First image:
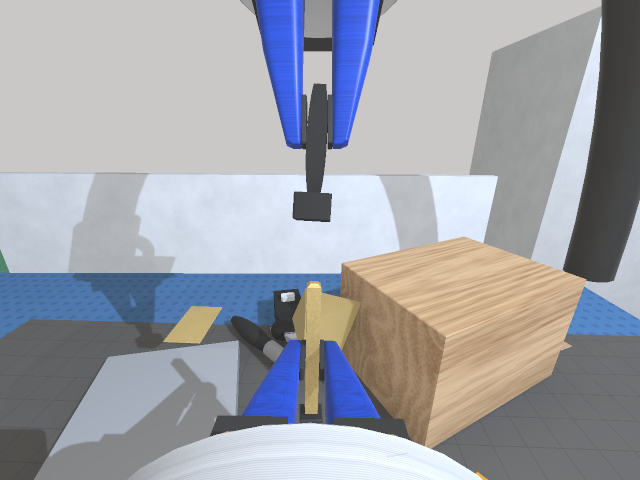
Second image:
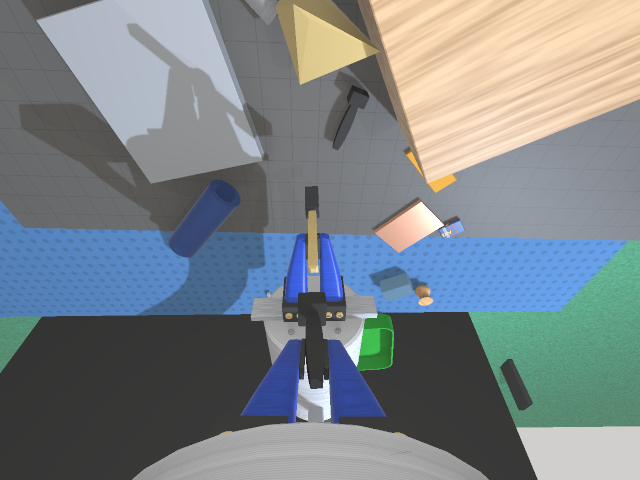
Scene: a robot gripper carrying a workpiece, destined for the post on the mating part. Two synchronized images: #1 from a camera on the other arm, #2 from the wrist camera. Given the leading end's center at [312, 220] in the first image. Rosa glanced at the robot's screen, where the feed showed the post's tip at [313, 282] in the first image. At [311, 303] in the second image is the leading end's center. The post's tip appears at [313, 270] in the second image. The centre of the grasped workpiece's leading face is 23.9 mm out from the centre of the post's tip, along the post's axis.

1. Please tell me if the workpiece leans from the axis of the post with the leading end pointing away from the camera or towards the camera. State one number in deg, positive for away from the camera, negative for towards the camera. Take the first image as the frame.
-12.8
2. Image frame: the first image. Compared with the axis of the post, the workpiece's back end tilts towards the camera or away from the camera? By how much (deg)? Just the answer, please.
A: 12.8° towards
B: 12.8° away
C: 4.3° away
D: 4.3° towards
B
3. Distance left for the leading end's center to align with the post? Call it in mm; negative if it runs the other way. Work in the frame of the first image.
-1
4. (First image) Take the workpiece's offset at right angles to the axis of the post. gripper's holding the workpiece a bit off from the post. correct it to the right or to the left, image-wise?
to the right
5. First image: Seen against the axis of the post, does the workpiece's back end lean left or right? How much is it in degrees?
2.2° right
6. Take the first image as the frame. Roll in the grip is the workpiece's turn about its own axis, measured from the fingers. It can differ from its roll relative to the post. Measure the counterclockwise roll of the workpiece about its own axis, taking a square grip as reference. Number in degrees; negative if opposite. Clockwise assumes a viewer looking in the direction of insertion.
-1.0
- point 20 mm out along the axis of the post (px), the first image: [315, 231]
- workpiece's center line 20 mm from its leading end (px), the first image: [315, 165]
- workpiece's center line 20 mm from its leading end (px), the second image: [313, 330]
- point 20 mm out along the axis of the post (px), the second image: [313, 297]
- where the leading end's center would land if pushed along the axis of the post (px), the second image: [311, 270]
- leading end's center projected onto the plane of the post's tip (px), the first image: [310, 281]
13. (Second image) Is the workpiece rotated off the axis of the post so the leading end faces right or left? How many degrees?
2.0° left
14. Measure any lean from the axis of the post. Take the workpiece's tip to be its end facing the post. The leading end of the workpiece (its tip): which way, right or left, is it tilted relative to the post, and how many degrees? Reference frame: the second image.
Left, 2.0°
